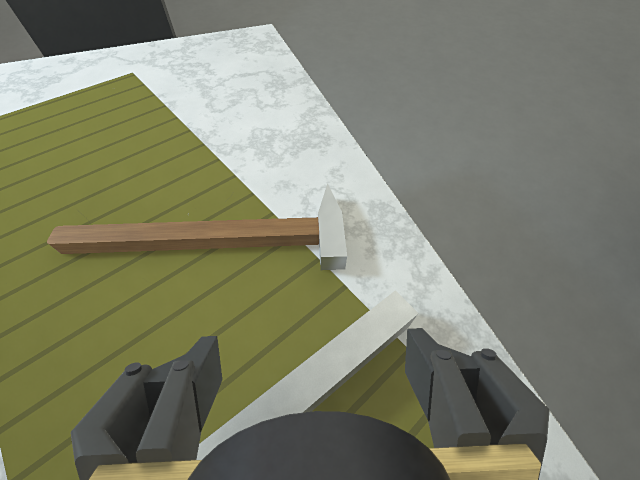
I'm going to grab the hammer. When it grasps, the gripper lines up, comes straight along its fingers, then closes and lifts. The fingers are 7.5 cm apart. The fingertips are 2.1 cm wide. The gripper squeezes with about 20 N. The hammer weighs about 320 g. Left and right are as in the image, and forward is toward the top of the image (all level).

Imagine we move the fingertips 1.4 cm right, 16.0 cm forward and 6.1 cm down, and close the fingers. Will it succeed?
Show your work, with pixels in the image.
Open fingertips: (289, 183) and (375, 181)
Their height above the table: 5.5 cm
Way in: clear.
Between the pads: nothing. They close 3.2 cm to the side of it.
Answer: No
